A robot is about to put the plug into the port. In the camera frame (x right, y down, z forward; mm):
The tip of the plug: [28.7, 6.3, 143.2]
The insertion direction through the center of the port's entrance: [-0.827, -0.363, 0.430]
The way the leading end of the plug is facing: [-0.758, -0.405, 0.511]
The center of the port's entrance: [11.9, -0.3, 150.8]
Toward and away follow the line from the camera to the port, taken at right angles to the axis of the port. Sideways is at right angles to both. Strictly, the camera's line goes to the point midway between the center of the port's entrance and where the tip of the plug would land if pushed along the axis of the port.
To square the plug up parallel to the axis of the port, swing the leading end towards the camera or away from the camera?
towards
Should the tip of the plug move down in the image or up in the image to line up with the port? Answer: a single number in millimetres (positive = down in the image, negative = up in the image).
0.6
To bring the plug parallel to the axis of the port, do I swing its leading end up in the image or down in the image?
down
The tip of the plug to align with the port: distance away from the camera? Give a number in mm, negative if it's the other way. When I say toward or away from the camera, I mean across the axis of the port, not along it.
-0.9
